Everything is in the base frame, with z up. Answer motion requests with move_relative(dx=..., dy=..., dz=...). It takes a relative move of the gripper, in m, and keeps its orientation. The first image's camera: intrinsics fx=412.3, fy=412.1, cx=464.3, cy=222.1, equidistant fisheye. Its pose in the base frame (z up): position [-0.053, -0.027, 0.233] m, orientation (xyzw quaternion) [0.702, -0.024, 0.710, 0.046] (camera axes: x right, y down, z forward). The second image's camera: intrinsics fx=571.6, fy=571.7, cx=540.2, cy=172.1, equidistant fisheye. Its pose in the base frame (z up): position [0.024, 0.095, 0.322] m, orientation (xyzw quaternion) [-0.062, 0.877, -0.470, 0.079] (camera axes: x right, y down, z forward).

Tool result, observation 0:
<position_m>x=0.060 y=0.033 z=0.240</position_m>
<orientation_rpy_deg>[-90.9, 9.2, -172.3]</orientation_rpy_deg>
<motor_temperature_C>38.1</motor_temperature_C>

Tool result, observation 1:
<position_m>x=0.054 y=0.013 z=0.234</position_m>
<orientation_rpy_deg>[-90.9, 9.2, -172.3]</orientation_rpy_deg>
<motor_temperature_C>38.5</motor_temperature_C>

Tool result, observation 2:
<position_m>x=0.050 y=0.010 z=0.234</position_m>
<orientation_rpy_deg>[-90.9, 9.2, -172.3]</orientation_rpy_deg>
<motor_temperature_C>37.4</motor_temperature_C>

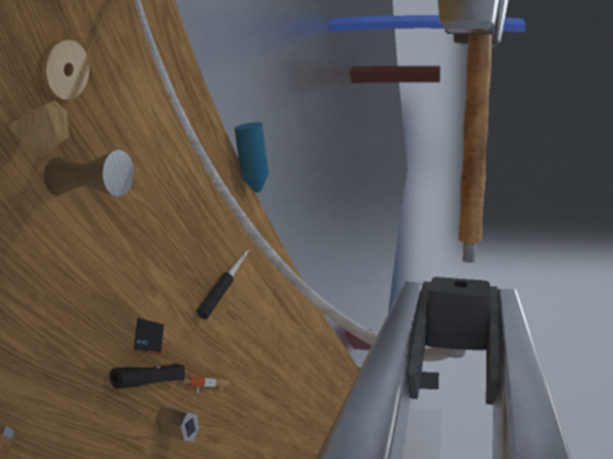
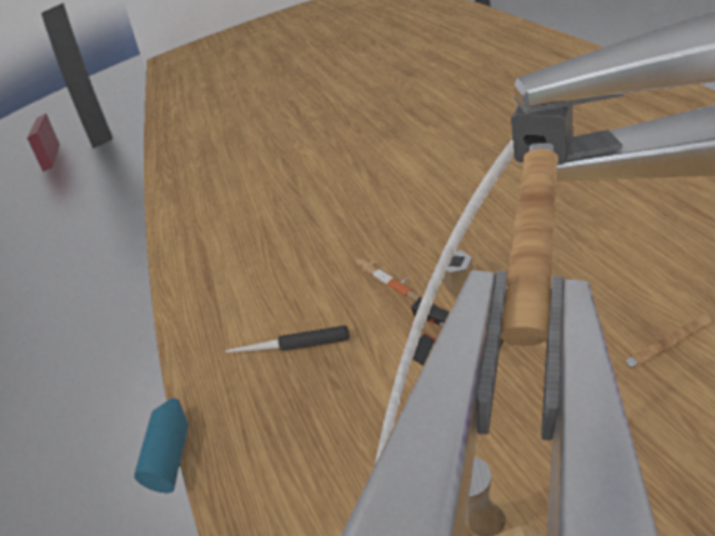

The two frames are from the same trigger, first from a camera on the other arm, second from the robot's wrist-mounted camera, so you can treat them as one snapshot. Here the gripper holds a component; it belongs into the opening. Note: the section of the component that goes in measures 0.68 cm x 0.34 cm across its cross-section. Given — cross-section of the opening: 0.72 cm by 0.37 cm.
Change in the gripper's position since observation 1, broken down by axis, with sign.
x=-0.004 y=-0.003 z=0.000
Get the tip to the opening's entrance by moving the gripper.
move_relative(dx=0.004, dy=-0.008, dz=-0.002)
